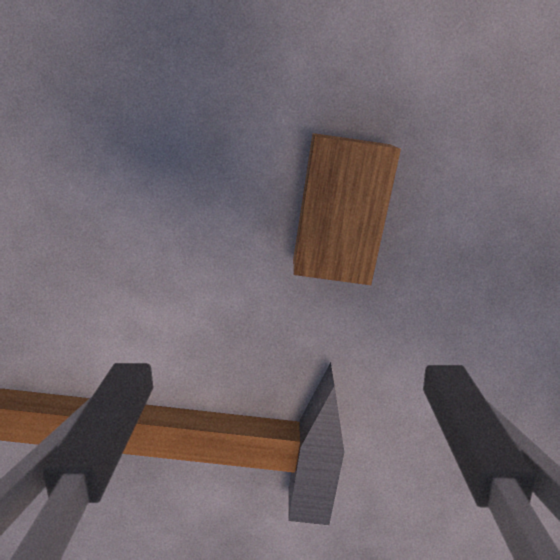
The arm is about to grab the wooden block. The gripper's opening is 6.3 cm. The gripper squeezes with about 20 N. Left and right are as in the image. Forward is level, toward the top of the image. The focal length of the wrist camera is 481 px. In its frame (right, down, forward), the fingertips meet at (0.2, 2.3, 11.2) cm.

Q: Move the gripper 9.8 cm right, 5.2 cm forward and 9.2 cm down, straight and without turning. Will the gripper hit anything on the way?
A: No.

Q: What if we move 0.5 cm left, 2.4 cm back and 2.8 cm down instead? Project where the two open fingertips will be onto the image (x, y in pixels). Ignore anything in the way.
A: (169, 395) and (375, 397)
